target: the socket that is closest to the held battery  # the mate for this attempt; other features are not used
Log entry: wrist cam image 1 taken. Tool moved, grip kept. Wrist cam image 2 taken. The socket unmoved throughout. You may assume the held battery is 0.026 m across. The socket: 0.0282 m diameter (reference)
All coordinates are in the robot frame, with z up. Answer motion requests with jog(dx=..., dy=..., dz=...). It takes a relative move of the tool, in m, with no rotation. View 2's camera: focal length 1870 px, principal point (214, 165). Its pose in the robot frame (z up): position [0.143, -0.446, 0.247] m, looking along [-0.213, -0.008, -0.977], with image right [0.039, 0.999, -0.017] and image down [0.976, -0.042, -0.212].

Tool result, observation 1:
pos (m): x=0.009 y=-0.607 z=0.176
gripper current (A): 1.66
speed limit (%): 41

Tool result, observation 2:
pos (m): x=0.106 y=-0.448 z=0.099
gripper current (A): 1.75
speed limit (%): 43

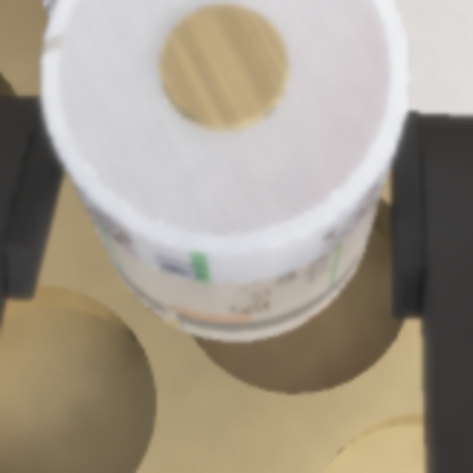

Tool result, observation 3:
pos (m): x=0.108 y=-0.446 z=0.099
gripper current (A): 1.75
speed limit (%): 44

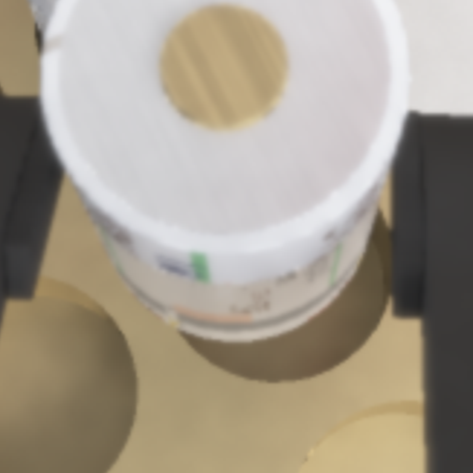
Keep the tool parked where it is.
jog(dx=0.000, dy=0.000, dz=0.000)
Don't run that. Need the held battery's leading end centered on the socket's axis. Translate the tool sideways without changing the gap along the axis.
jog(dx=-0.001, dy=0.005, dz=0.000)
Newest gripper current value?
1.75 A
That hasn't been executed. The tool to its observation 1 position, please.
jog(dx=-0.099, dy=-0.161, dz=0.077)
